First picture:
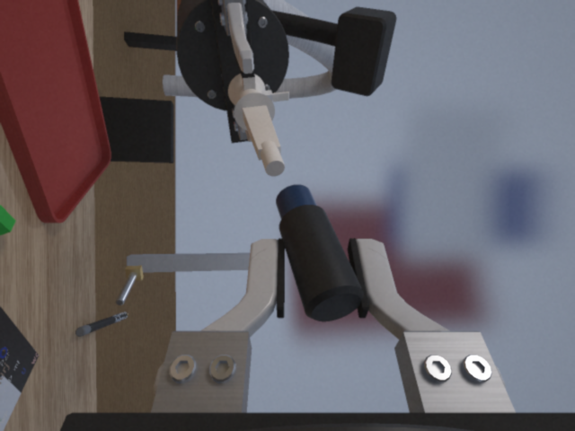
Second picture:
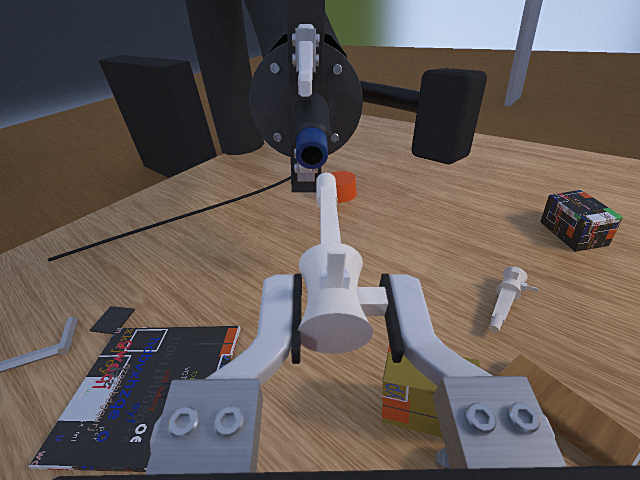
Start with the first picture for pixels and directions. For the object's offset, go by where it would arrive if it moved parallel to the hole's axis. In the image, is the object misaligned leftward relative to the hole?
Yes
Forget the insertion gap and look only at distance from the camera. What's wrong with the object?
Too close to the camera.
